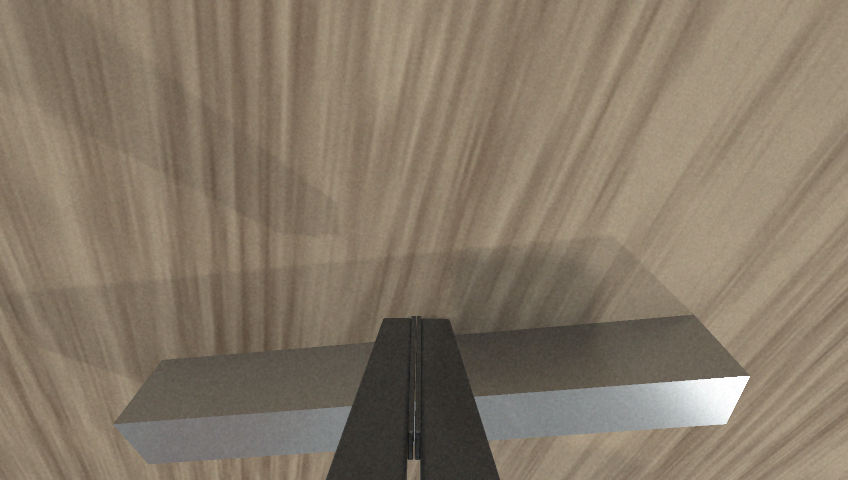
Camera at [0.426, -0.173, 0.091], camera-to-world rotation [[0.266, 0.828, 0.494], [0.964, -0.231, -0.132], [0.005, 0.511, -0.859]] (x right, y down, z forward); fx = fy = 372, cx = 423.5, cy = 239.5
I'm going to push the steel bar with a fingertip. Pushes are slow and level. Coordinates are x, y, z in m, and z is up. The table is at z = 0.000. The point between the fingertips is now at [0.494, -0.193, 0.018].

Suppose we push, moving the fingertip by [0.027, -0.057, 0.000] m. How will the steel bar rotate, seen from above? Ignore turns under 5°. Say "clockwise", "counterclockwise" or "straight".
counterclockwise

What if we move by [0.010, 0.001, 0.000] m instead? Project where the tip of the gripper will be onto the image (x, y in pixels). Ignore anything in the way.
[428, 355]

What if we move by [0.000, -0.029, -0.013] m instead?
[327, 316]
